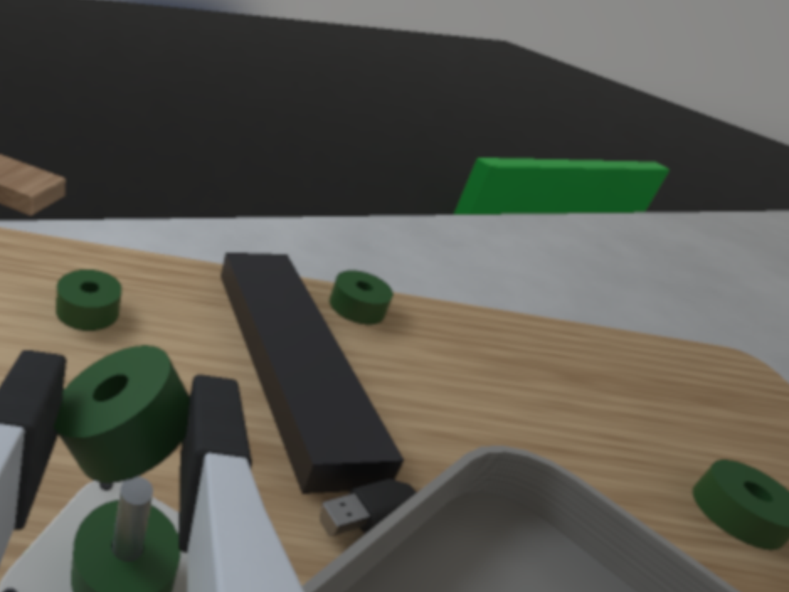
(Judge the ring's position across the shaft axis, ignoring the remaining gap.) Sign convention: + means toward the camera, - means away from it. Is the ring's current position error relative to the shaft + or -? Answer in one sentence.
The error is +.
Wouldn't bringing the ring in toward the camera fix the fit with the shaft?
No
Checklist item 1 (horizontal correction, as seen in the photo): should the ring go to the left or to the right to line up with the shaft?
Right
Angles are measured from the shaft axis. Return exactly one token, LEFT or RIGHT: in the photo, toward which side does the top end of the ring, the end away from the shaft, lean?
LEFT
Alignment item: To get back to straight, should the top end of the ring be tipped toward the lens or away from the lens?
The top end should be tipped 5° toward the lens.
